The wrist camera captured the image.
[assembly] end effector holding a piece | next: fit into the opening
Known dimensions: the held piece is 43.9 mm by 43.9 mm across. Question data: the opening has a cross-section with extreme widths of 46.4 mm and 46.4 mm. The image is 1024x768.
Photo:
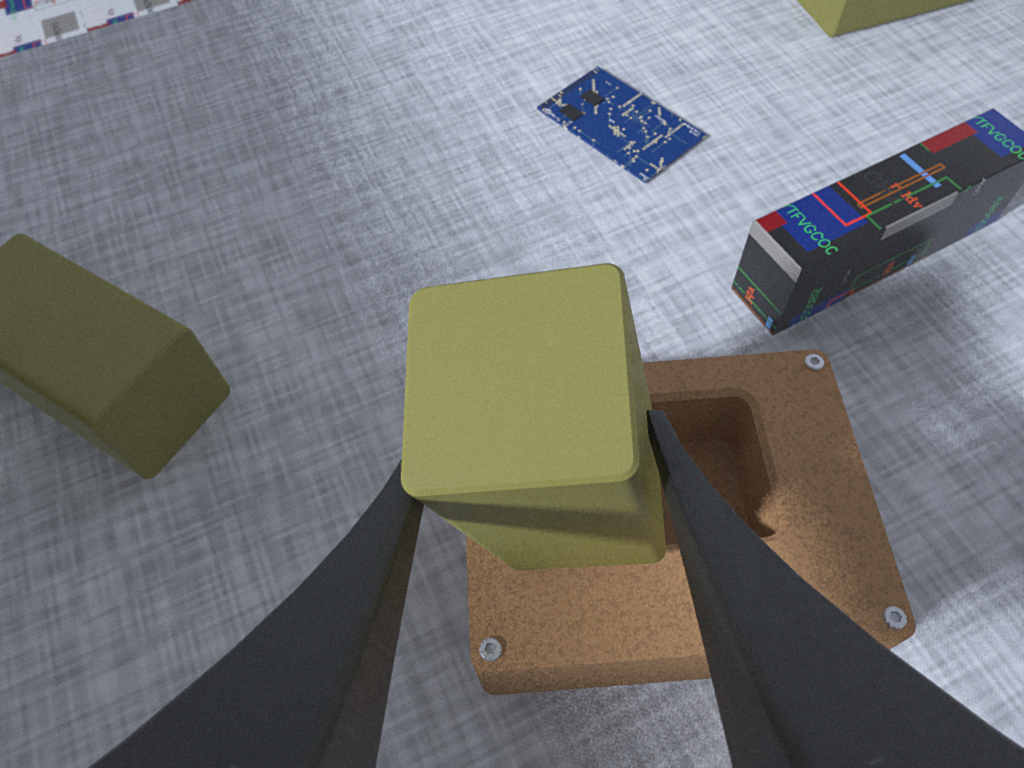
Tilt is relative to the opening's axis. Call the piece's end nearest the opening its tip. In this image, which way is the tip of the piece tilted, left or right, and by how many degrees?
Right, 8 degrees
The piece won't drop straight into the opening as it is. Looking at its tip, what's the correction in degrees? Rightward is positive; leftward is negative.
-8°
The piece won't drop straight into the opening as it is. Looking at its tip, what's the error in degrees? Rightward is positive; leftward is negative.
+8°
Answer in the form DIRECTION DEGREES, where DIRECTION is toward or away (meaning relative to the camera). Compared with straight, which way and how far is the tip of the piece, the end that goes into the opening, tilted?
away 11
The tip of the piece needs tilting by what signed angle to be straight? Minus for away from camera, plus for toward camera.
+11°
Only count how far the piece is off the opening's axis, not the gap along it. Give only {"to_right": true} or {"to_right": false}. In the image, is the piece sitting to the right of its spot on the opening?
{"to_right": false}
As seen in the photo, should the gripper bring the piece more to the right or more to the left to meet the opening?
It should bring it more to the right.
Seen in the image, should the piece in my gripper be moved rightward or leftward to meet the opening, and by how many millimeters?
Rightward, 28.2 mm
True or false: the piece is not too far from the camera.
True
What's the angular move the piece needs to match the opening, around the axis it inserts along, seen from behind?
4 degrees counterclockwise
